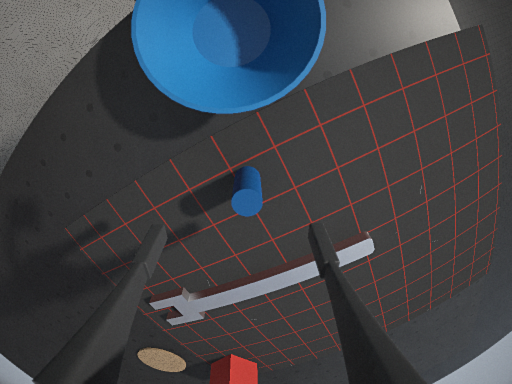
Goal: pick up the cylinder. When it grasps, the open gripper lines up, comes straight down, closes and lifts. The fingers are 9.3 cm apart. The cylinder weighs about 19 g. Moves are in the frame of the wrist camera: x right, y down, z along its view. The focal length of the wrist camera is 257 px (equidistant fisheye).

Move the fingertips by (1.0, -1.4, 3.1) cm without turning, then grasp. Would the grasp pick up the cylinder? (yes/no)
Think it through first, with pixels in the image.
Open fingertips: (192, 208) and (313, 206)
Their height above the table: 5.2 cm
Way in: clear.
Between the pads: nothing. They close 0.3 cm short of it.
Answer: no

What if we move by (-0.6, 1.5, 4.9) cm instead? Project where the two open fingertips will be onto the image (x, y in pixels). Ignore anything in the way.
(179, 240) and (289, 239)
